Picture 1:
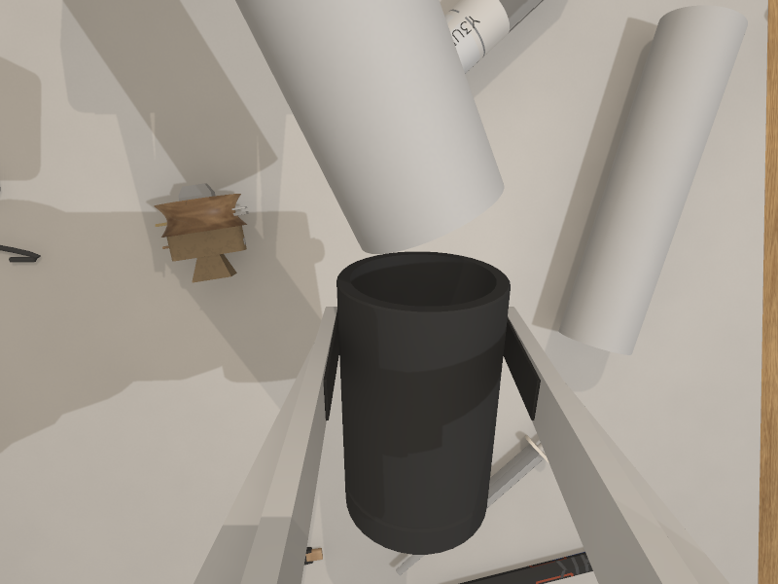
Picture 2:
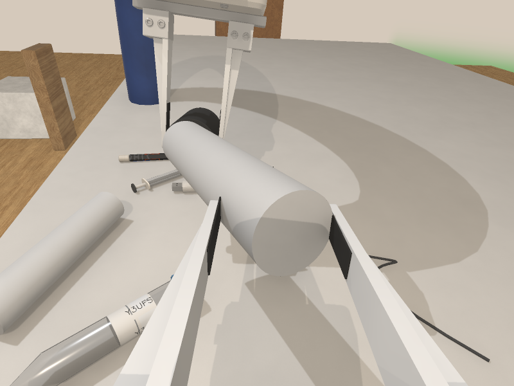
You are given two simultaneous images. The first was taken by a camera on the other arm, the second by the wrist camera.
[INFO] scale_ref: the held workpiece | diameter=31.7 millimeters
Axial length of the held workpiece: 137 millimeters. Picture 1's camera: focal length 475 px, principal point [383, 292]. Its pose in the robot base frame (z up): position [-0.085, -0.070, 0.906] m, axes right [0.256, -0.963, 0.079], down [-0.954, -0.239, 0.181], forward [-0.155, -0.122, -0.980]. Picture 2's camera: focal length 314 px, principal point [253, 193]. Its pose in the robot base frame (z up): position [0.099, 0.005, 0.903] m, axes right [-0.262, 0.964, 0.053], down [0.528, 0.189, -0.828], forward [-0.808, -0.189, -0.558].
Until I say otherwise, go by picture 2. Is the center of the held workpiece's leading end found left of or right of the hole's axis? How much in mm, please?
0.0 mm
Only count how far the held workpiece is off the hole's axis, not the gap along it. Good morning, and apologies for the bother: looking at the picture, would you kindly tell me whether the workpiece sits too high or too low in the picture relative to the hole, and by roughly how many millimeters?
Too high, by 4.6 mm
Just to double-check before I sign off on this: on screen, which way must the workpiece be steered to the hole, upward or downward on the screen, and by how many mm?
Downward, 4.6 mm
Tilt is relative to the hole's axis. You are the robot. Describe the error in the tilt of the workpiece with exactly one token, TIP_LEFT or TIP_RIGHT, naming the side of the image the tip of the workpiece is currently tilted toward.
TIP_LEFT
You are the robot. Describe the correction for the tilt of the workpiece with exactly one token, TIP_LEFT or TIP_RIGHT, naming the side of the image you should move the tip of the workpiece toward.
TIP_RIGHT
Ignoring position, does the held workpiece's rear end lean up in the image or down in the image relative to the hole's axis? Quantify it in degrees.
1° down
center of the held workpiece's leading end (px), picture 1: [429, 213]
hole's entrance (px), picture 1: [422, 276]
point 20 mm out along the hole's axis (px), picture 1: [425, 188]
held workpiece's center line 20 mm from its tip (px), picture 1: [389, 120]
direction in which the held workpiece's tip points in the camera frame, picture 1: [0.42, 0.82, 0.39]
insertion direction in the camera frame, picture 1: [0.00, 0.92, 0.38]
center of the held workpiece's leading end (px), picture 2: [185, 144]
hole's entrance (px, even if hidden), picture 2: [189, 145]
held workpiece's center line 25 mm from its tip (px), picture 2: [196, 152]
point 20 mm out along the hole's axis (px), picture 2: [185, 152]
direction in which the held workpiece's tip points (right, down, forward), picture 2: [-0.44, -0.35, 0.83]
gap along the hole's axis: 15.6 mm
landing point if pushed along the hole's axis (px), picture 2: [189, 139]
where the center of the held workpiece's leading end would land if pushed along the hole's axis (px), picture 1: [426, 284]
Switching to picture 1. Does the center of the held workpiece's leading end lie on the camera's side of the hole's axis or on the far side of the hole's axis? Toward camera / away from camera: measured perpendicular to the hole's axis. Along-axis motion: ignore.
camera's side
